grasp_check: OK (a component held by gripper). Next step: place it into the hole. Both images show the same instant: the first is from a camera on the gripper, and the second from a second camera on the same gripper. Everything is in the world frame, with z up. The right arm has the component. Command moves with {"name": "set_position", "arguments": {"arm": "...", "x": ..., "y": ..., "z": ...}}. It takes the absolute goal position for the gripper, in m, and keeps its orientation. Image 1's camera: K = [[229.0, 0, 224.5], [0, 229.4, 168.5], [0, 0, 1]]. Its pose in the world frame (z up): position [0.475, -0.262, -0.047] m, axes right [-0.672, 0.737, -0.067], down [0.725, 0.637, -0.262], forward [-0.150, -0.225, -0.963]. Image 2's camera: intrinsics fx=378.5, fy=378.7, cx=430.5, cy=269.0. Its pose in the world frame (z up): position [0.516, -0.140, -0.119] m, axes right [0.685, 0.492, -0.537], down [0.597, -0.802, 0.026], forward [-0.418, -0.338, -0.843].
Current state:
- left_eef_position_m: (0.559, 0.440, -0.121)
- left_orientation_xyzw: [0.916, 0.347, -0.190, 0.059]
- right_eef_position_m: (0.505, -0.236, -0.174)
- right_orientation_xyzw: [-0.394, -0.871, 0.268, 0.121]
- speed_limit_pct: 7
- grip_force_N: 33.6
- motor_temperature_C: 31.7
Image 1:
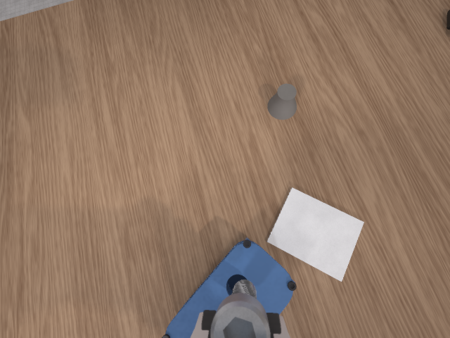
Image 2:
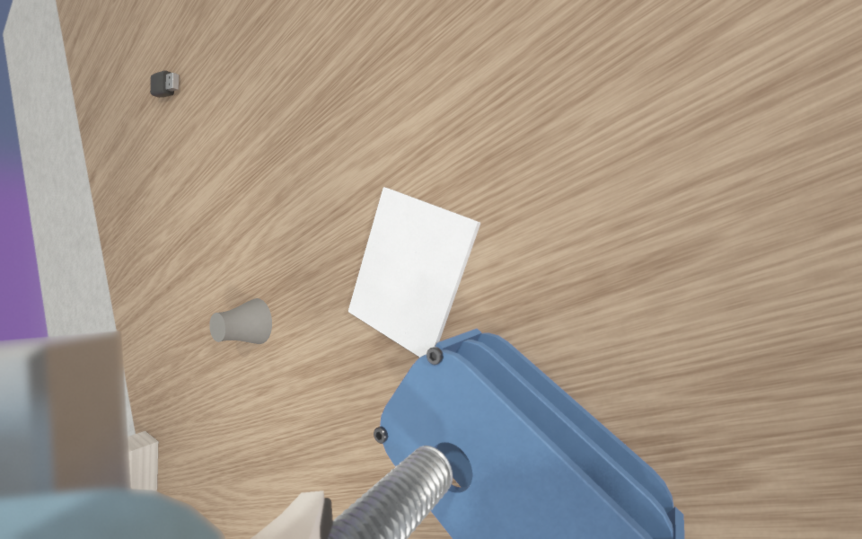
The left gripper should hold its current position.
{"name": "set_position", "arguments": {"arm": "left", "x": 0.559, "y": 0.440, "z": -0.121}}
